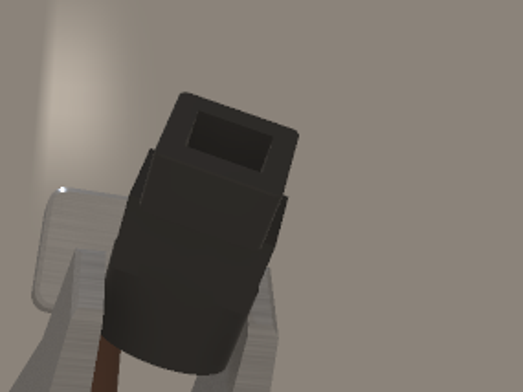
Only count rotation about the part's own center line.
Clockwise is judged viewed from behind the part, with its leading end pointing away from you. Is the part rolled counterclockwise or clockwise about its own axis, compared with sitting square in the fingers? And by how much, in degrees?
counterclockwise, 16°
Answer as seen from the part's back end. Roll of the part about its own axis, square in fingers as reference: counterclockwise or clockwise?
counterclockwise
